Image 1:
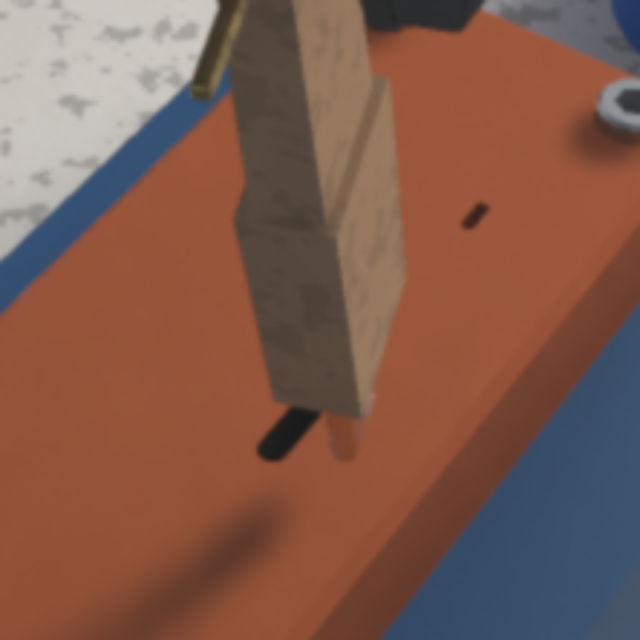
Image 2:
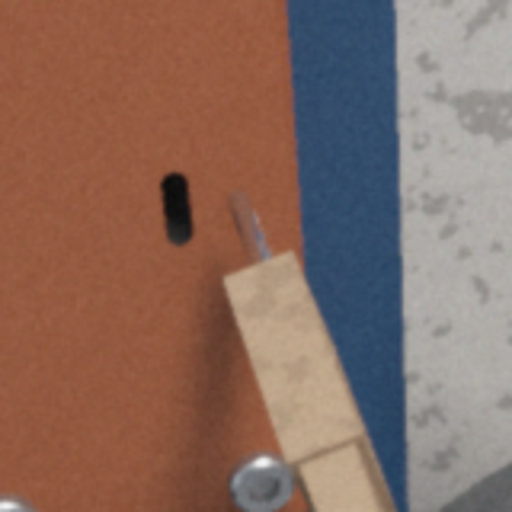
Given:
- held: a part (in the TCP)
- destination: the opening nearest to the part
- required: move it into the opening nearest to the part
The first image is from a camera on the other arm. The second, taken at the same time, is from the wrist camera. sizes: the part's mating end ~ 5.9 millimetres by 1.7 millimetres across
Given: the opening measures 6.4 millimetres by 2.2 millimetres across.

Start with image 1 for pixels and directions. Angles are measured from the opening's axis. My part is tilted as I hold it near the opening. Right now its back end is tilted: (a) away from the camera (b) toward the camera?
b
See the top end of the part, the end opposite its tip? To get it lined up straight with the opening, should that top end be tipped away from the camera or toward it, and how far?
Away from the camera, 10 degrees.
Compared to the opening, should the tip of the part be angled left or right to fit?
Left.
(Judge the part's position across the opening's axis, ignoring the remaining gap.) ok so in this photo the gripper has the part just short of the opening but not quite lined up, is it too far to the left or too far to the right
too far to the right
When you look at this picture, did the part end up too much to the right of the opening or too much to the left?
right
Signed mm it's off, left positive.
-4 mm
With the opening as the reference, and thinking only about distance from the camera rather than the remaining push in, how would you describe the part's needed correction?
Further from the camera
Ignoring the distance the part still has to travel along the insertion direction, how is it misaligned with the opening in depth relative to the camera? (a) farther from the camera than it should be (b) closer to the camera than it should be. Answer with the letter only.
b
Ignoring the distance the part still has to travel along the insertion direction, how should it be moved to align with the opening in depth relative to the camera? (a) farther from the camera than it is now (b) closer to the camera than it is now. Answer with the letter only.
a
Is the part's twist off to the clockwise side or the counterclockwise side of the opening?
counterclockwise
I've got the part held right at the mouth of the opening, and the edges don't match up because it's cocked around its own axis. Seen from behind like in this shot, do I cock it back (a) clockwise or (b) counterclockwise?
a
